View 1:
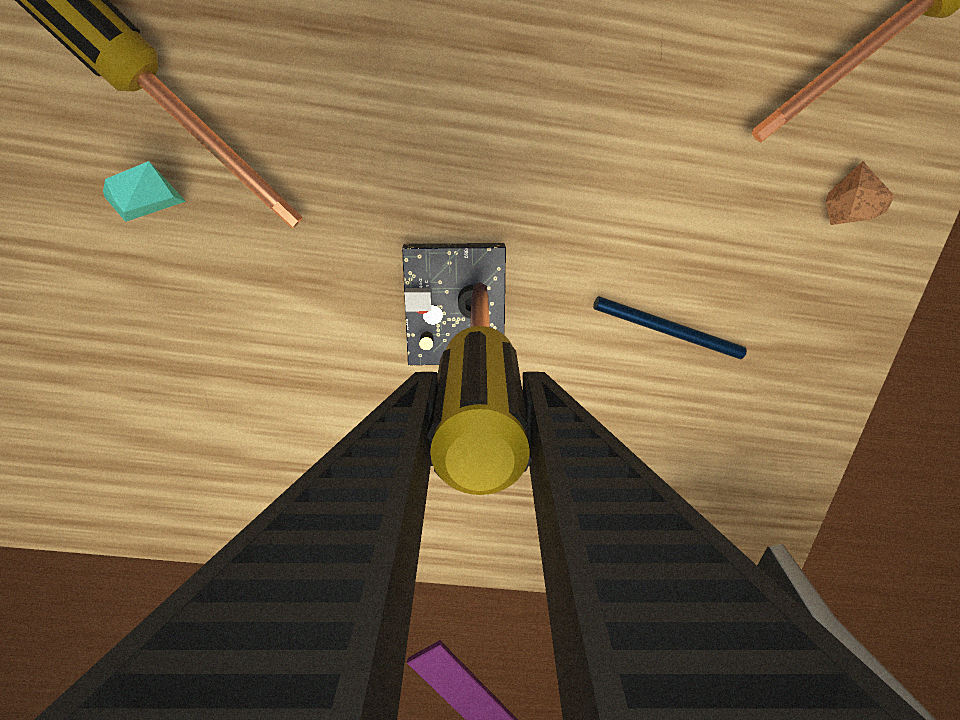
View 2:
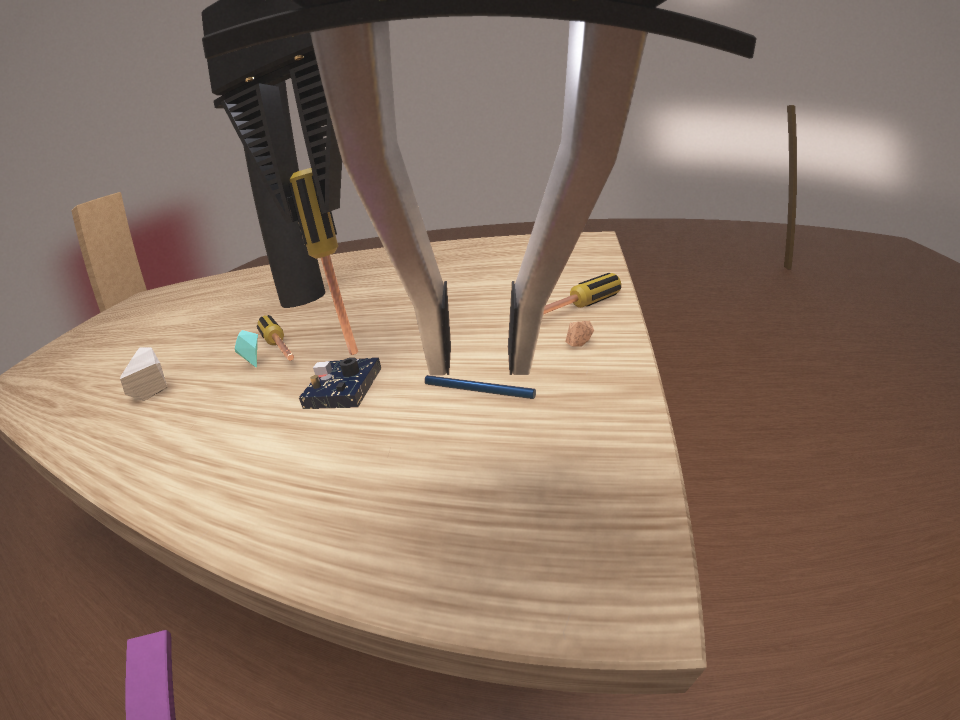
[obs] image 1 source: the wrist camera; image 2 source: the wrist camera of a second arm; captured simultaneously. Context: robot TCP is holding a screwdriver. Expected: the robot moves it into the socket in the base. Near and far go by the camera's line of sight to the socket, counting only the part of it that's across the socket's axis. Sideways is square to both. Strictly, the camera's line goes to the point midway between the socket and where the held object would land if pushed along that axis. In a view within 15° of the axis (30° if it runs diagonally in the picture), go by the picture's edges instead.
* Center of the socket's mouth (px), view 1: (472, 304)
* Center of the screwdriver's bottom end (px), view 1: (480, 289)
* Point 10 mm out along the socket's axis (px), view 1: (473, 312)
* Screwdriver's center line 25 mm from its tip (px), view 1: (480, 309)
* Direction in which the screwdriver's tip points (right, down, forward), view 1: [0.00, -0.38, 0.93]
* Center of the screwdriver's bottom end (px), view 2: (354, 353)
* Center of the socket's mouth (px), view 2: (348, 361)
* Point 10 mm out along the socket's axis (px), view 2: (344, 347)
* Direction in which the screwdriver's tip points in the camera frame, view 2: [0.17, 0.88, 0.45]
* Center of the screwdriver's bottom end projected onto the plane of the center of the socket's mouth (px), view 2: (355, 356)
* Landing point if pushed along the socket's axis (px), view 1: (479, 287)
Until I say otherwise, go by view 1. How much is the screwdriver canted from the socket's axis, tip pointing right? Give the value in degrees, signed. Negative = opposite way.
3
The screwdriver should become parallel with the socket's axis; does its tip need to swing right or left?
Left
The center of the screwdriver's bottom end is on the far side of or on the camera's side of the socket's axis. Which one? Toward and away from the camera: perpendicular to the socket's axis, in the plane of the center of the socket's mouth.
Camera's side
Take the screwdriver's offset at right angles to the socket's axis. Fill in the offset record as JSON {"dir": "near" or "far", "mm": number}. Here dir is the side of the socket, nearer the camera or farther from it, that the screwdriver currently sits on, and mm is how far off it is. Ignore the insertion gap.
{"dir": "near", "mm": 6.2}
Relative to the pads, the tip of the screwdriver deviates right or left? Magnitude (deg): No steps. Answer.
0°
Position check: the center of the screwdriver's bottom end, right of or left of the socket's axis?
Right
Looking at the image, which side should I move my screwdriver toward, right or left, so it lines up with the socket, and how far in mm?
Left, 3.4 mm
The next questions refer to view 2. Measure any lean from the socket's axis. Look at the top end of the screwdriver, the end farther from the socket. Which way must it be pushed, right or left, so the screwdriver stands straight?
Right
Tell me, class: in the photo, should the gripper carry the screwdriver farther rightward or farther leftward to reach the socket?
It should carry it farther leftward.
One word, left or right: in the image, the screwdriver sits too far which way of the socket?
right
